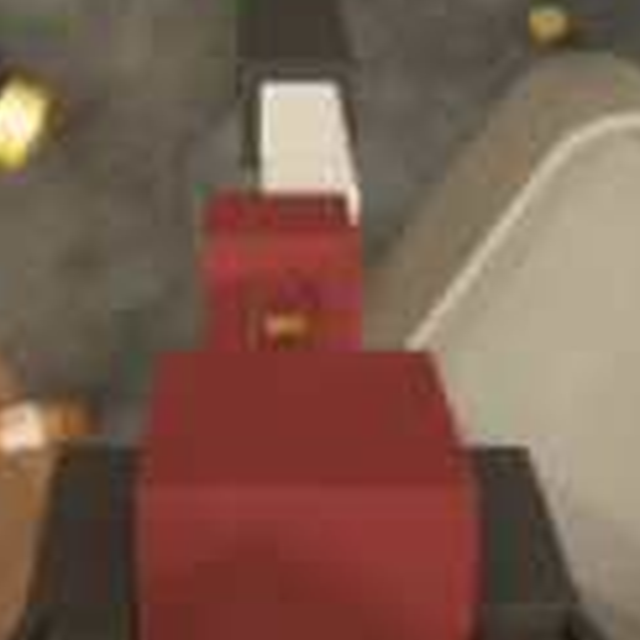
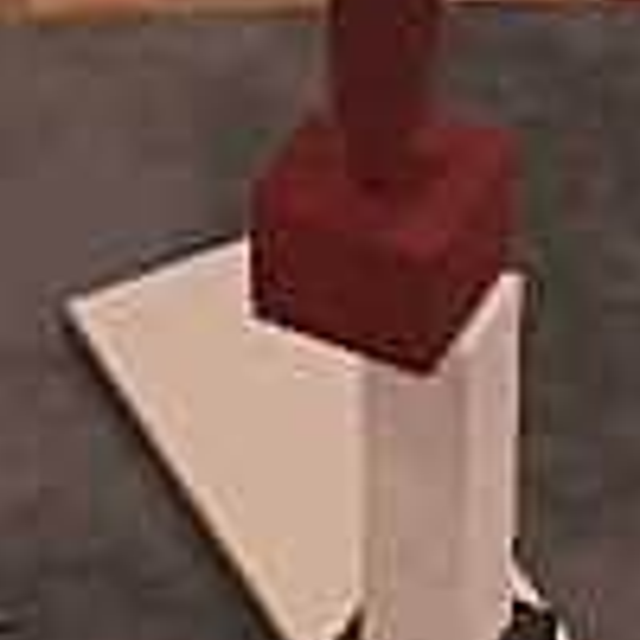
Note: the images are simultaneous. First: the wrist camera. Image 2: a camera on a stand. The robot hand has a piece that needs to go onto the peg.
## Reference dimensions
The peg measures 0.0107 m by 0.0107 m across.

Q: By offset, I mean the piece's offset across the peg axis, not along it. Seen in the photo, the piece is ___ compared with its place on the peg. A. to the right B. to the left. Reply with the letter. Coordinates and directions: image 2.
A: B
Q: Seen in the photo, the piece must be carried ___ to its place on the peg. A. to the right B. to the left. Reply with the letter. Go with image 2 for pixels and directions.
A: A
